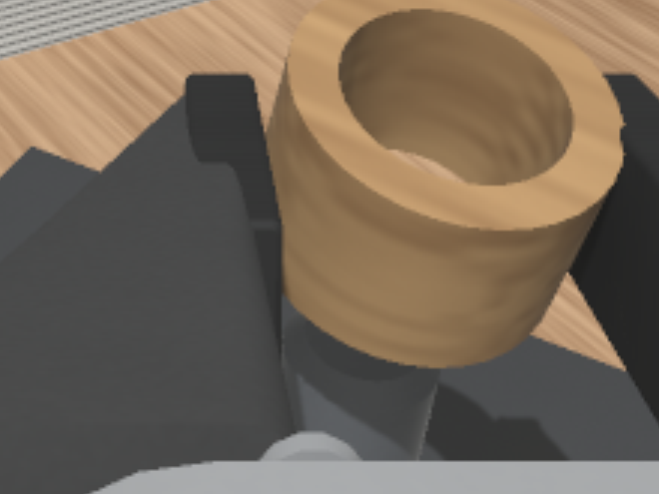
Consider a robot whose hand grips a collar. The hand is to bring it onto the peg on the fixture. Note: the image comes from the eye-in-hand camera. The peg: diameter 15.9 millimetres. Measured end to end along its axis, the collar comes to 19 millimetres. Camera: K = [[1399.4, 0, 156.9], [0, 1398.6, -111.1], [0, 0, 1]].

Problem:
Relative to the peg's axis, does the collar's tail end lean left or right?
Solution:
right
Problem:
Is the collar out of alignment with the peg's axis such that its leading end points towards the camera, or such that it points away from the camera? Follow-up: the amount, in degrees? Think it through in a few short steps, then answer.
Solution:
If it were straight, the collar would be seen about 53° from end-on
It's seen about 42° from end-on
Its tail end leans 53 - 42 = 11° towards the camera, so its leading end points away from the camera
Final answer: away, 11°
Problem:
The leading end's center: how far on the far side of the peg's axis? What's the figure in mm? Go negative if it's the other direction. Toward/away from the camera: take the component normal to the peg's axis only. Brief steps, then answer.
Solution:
Leading end at (400, 231), peg at (364, 336)
Gap along the axis ≈ 16.5 mm
Pushed straight on, it lands at (371, 366)
Its miss has a component of 26.7 px towards the camera
Scale that way ≈ 7.09 px/mm
Offset = 26.7 / 7.09 = 3.8 mm
Final answer: -3.8
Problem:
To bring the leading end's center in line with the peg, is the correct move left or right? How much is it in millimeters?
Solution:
left, 1.3 mm
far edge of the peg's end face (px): (372, 297)
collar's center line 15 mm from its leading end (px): (444, 121)
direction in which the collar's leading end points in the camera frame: [-0.14, 0.78, 0.61]
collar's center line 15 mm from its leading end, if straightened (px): (430, 95)
